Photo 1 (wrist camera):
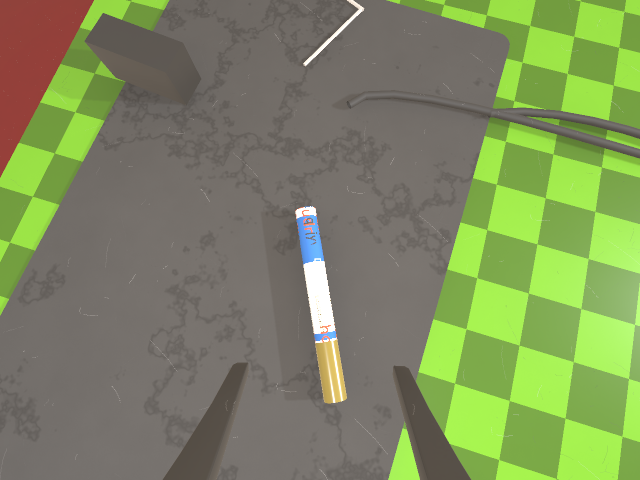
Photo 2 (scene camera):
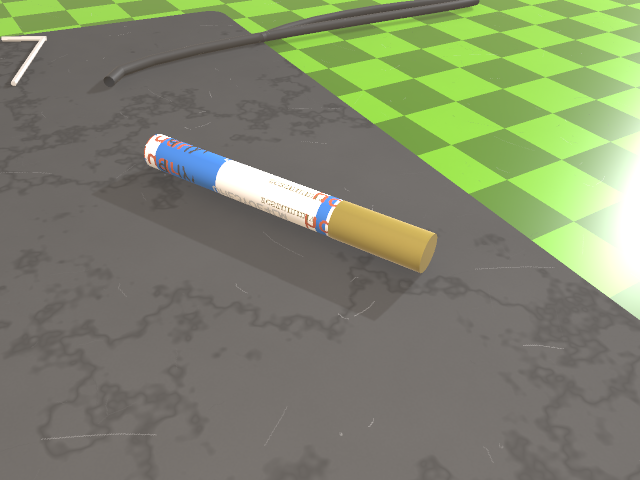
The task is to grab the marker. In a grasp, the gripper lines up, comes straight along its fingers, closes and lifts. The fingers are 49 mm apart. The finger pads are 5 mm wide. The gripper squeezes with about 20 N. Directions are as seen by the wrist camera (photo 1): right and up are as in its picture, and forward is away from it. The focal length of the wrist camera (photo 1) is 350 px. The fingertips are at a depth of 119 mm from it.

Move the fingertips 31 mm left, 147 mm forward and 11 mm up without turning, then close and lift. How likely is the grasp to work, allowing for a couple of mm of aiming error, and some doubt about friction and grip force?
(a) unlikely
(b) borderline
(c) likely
a

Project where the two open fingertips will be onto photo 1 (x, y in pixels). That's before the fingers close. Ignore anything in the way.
[247, 281] and [312, 283]

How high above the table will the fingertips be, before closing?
4 mm

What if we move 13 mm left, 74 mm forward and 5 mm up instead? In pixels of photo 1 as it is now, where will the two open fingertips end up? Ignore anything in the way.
[252, 309] and [341, 311]

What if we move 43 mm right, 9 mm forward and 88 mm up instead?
[371, 118] and [506, 120]

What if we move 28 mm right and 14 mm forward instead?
[329, 353] and [458, 356]

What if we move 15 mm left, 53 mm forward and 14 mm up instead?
[240, 300] and [340, 302]
